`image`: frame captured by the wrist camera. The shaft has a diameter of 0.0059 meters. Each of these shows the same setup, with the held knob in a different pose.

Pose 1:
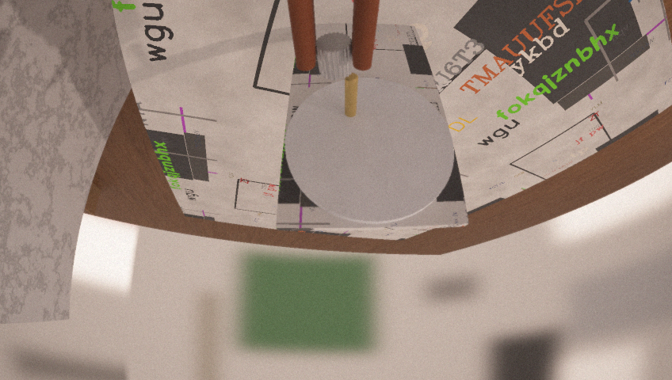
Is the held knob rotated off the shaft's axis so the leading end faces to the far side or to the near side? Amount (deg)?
1 deg to the near side

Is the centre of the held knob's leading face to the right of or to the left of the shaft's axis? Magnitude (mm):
6 mm left
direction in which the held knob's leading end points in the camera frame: [0.09, 0.42, 0.90]
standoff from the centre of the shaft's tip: 4 mm

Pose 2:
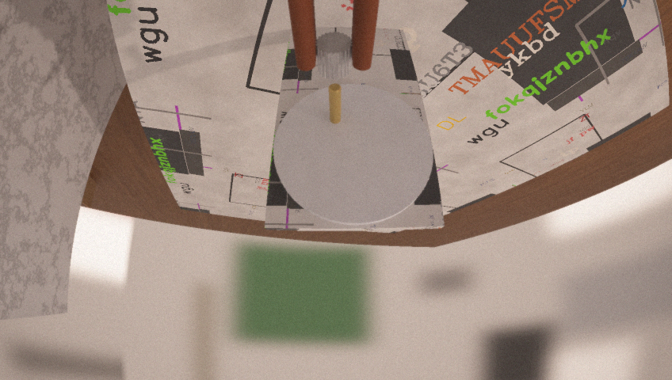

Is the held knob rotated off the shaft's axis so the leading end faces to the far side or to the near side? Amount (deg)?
2 deg to the far side

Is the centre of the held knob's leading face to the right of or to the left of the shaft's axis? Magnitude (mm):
0 mm
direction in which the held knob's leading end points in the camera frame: [0.02, 0.35, 0.94]
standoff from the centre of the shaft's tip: 12 mm

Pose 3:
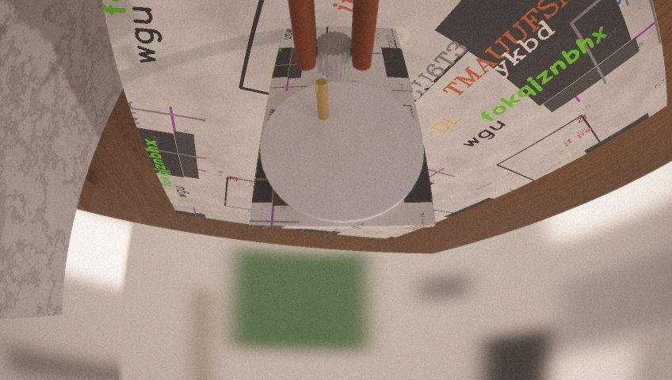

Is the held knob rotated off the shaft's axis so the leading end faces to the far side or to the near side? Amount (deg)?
8 deg to the far side

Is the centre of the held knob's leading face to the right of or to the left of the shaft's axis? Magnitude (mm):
6 mm right
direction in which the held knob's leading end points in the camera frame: [0.00, 0.27, 0.96]
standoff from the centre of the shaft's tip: 9 mm

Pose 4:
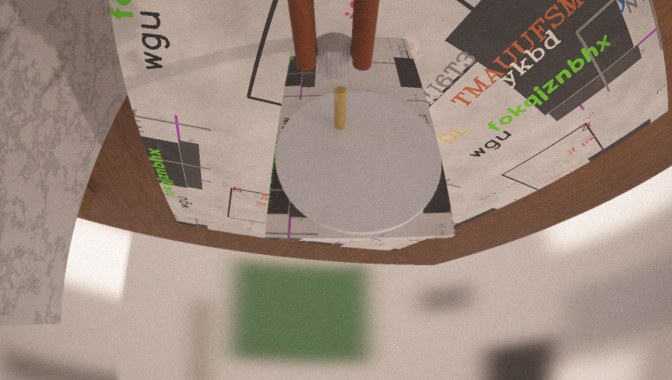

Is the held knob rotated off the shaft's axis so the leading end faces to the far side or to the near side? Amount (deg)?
3 deg to the far side

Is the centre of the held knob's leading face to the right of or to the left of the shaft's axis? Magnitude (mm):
3 mm left
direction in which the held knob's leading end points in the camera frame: [0.01, 0.40, 0.92]
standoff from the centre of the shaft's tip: 10 mm

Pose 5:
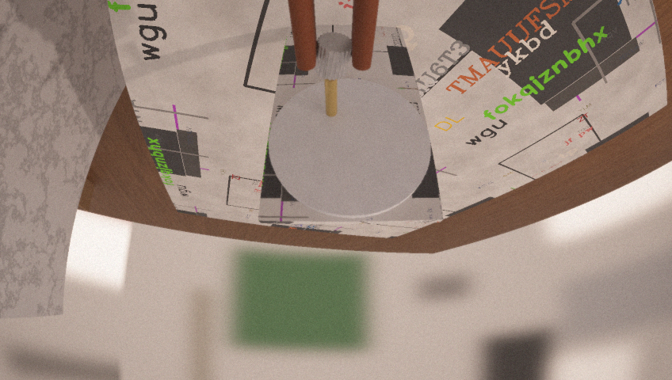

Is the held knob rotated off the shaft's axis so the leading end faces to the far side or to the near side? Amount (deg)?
0 deg
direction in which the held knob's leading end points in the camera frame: [-0.15, 0.40, 0.91]
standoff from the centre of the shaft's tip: 9 mm
